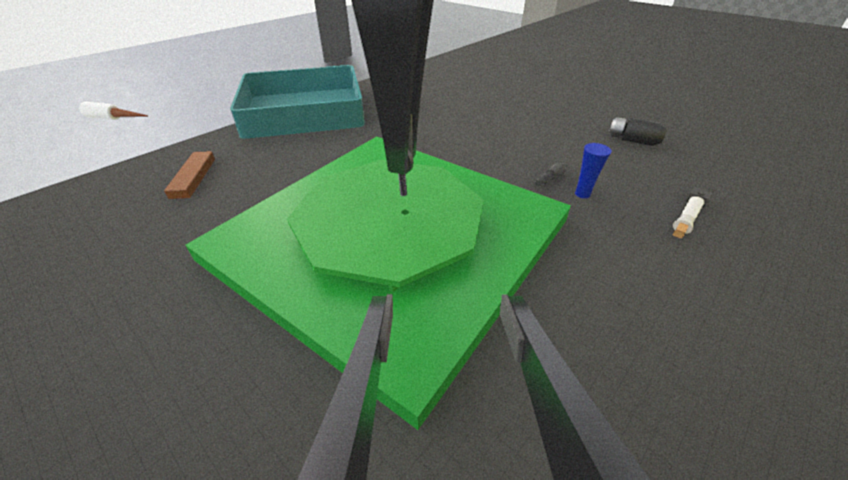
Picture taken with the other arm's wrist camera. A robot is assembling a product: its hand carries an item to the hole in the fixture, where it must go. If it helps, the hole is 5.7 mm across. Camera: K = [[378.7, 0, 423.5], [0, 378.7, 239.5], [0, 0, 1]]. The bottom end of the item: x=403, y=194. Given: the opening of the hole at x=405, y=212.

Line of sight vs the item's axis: 59°

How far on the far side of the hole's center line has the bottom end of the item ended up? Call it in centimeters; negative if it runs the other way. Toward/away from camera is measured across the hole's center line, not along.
+0.09
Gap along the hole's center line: 1.37 cm
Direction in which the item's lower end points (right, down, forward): [0.05, 0.78, 0.62]
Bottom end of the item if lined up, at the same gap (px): x=404, y=195
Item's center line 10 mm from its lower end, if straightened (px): x=403, y=181
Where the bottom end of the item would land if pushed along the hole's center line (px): x=404, y=211
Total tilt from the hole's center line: 4°
